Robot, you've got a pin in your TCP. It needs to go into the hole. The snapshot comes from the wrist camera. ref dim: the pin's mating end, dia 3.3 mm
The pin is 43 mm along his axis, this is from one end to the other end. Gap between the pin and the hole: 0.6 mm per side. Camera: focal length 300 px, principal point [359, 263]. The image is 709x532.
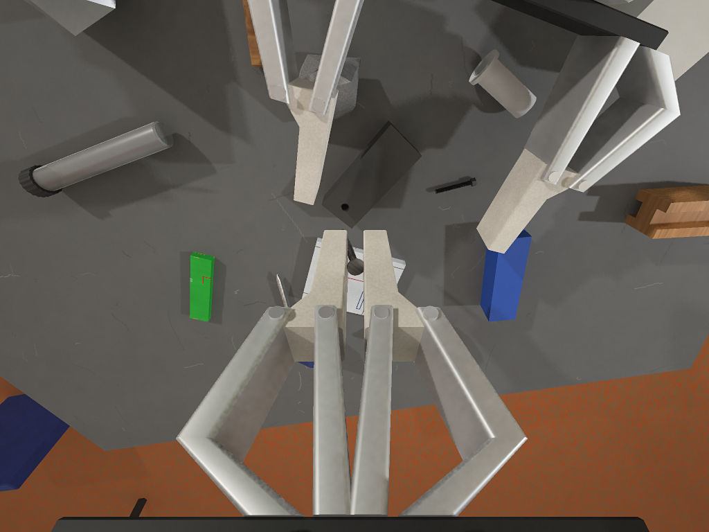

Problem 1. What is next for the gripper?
Swing the pin's tail end 9.8° left and 6.2° farther from the camera, pivoting on its tip. Then slide it straight in.
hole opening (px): [344, 207]
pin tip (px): [342, 229]
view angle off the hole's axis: 22.3°
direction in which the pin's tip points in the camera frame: [-0.18, -0.46, 0.87]
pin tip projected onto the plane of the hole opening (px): [344, 207]
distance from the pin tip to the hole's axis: 0.1 mm
